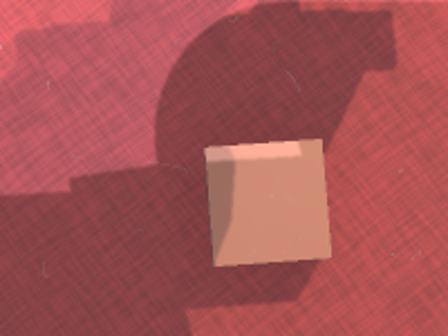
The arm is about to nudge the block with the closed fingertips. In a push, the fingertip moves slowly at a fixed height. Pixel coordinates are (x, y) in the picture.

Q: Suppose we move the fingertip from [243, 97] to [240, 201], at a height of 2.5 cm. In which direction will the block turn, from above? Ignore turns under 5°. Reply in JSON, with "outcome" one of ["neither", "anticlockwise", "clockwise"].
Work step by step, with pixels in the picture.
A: In the picture, it goes mostly down.
The center of mass is at [265, 205].
The push's line passes left of the center of mass.
Pushing down, left of the center of mass, turns it counterclockwise.
Answer: {"outcome": "anticlockwise"}
